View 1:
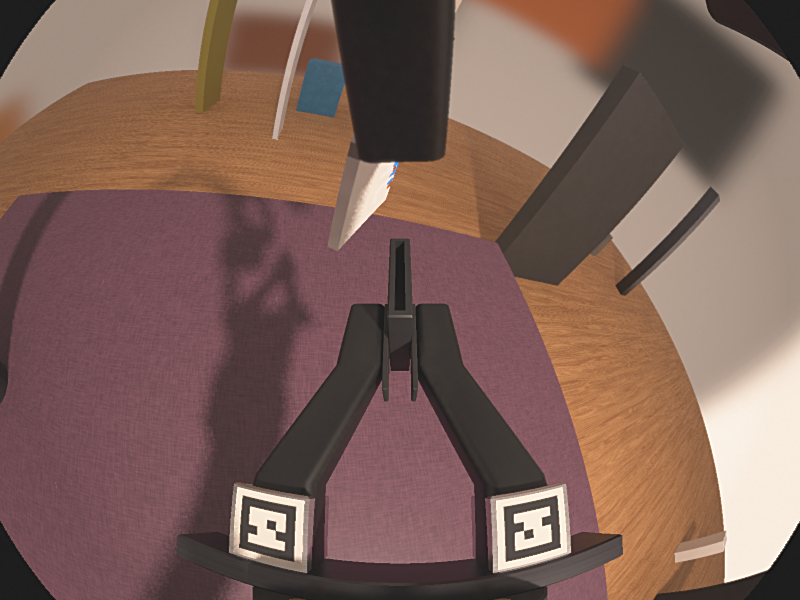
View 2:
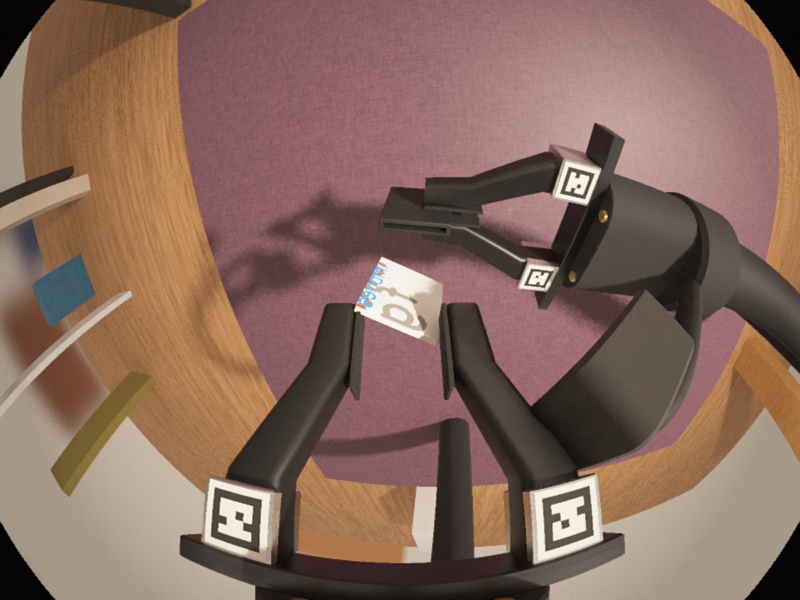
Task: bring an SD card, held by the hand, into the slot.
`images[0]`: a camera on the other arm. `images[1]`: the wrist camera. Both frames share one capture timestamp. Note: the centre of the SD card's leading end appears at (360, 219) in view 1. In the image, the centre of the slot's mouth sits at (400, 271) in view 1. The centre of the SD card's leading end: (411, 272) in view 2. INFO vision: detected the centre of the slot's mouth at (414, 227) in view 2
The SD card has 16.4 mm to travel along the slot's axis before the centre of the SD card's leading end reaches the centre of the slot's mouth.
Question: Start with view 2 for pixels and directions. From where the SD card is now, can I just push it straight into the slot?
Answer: Not yet. Tilt the SD card's tail end 3.0 degrees right and 17.8 degrees away from the camera, pivoting on its leading end. Twist it 19.4 degrees counterclockwise, as seen from its tail end. Shift the SD card 1.9 mm left and 8.0 mm toward the camera. Then slide it straight in.
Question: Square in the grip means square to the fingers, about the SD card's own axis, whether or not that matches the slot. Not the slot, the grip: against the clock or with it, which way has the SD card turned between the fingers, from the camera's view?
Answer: with
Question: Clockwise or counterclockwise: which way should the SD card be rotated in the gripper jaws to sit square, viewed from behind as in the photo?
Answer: Counterclockwise
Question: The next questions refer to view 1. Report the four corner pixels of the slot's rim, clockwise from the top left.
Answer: (395, 241), (404, 241), (405, 310), (394, 310)
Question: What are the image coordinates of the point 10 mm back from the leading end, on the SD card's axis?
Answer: (372, 178)
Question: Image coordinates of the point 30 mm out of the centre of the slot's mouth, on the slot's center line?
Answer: (400, 156)
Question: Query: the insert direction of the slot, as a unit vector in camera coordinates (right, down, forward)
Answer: [0.00, 0.64, 0.77]
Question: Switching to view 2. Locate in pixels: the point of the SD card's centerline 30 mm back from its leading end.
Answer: (397, 321)
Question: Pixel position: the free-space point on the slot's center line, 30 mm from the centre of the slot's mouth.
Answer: (403, 284)
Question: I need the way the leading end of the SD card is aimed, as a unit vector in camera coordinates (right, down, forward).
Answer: [0.16, -0.52, 0.84]
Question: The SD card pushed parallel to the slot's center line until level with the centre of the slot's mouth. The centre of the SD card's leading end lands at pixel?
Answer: (416, 244)
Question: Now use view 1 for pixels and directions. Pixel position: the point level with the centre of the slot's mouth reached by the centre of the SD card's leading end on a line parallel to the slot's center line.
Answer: (366, 274)
